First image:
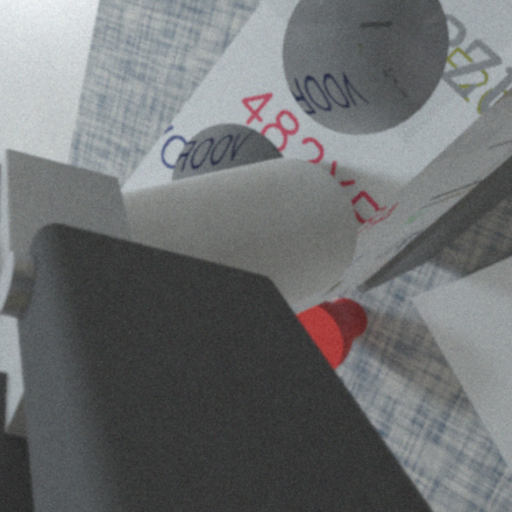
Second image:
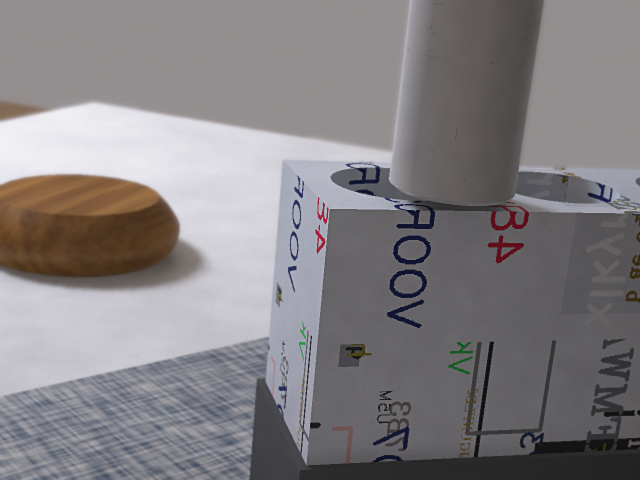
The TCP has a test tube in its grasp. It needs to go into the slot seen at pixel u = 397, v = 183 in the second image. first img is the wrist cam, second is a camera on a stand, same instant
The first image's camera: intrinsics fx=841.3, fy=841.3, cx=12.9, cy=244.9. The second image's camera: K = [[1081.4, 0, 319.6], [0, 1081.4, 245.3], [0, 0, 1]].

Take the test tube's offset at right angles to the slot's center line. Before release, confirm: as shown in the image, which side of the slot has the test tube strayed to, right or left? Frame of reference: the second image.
Right
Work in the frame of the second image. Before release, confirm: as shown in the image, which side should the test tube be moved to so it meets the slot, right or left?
Left
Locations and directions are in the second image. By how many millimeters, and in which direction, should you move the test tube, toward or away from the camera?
10 mm away from the camera
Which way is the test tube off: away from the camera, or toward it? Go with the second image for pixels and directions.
toward
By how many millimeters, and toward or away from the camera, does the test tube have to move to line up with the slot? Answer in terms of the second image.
10 mm away from the camera.
